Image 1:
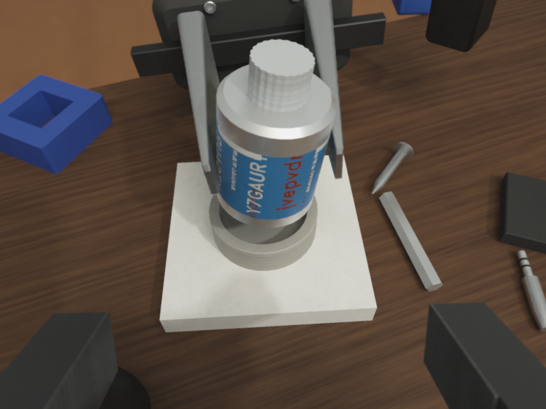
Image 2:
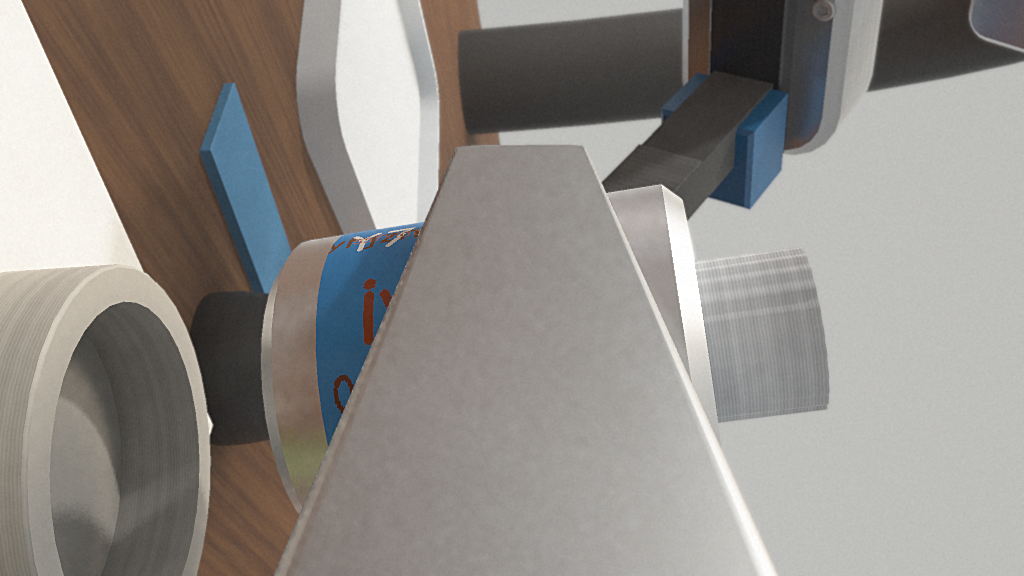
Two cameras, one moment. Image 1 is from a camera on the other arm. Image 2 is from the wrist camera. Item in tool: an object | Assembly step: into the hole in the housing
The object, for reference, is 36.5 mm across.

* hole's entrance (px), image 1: [263, 207]
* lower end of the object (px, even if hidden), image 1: [264, 192]
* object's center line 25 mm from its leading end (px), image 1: [271, 143]
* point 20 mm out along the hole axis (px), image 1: [261, 175]
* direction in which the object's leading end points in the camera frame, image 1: [-0.10, 0.63, 0.77]
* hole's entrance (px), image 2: [136, 466]
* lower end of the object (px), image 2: [318, 394]
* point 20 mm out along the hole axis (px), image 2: [307, 456]
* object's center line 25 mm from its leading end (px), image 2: [523, 366]
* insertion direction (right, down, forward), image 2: [-1.00, 0.06, 0.07]
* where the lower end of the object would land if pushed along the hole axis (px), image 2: [154, 403]
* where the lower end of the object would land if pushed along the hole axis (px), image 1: [266, 223]

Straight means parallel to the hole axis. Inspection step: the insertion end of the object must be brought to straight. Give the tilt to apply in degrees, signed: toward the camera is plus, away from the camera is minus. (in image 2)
6°

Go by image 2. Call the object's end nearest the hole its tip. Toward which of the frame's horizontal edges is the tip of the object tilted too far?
Toward the bottom edge

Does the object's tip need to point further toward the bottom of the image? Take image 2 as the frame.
No

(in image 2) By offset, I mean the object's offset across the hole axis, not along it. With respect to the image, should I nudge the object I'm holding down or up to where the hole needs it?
down

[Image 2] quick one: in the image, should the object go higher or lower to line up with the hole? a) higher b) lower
b

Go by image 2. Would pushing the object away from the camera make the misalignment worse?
Yes

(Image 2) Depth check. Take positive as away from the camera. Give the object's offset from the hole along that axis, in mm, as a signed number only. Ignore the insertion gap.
+5.1

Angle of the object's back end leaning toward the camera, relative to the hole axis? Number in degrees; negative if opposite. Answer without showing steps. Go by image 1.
-1

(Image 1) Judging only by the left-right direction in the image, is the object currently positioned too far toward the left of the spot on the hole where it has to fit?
No

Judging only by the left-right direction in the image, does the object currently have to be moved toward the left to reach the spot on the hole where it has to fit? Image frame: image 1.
Yes
